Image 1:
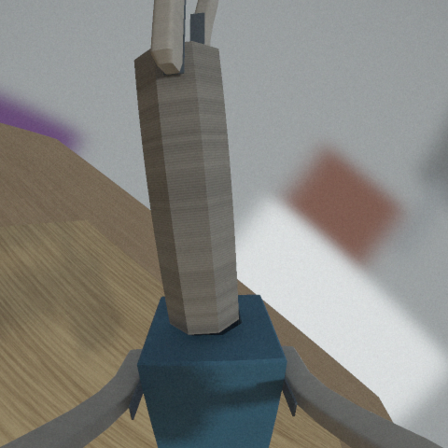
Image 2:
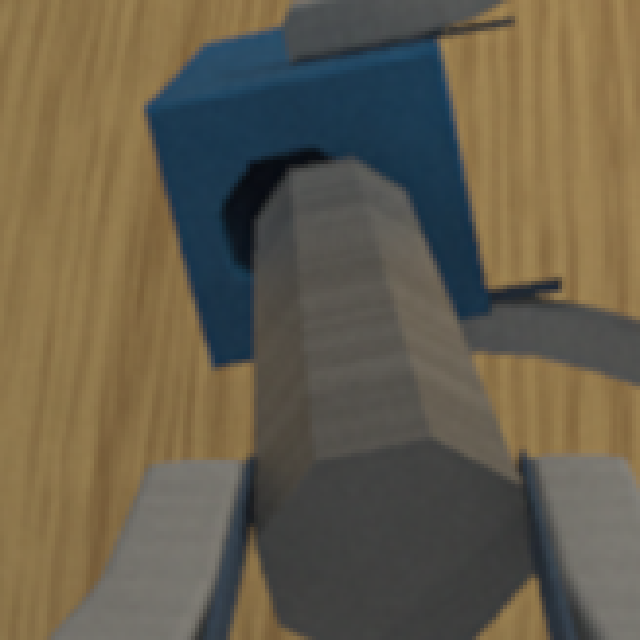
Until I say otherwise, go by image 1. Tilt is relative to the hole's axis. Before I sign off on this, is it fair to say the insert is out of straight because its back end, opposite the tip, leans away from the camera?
No
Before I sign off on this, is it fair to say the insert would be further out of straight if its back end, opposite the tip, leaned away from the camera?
No
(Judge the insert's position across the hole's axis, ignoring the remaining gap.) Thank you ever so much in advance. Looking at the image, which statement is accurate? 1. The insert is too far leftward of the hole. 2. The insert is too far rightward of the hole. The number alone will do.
1
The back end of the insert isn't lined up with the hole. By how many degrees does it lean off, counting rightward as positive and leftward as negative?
-3.8°
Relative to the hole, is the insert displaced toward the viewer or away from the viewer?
Toward the viewer
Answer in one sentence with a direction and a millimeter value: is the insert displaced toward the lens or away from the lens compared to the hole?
It is displaced 4.8 mm toward the lens.
